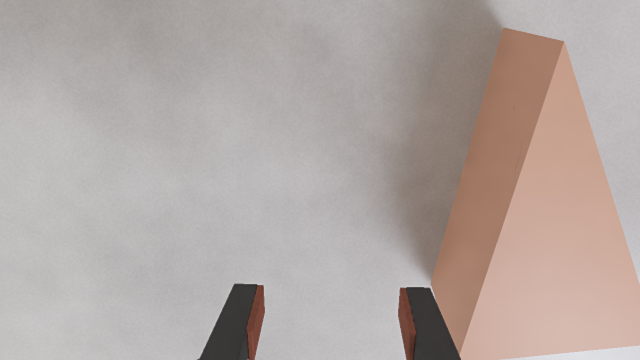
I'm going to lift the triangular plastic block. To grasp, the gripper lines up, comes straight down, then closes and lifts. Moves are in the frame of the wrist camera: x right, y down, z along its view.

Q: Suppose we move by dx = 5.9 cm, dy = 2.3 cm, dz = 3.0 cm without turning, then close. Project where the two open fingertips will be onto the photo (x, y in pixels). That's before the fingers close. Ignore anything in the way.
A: (448, 343) and (557, 345)

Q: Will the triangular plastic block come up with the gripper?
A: No
